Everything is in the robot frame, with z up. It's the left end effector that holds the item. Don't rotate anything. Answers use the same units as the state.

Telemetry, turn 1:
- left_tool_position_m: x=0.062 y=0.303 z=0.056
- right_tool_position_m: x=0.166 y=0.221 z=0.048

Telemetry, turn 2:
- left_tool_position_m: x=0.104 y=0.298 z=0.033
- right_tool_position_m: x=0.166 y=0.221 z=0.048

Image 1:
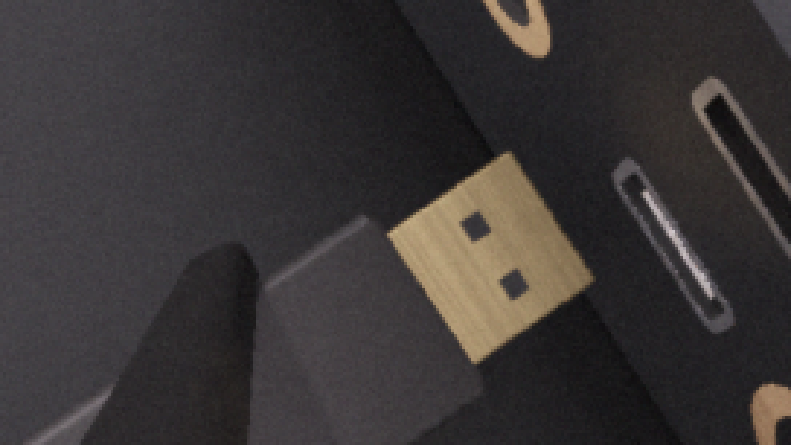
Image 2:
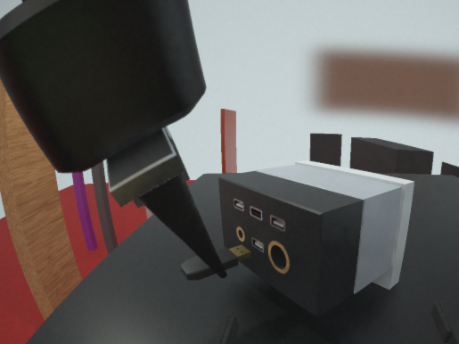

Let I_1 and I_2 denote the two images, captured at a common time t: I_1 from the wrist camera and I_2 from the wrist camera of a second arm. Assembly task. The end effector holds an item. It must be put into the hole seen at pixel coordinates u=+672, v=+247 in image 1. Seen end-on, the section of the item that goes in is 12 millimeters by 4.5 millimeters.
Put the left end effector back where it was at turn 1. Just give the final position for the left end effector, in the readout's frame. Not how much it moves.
x=0.062 y=0.303 z=0.056

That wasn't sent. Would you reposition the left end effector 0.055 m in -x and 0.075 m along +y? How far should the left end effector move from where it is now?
x=-0.055 y=0.075 z=0.000
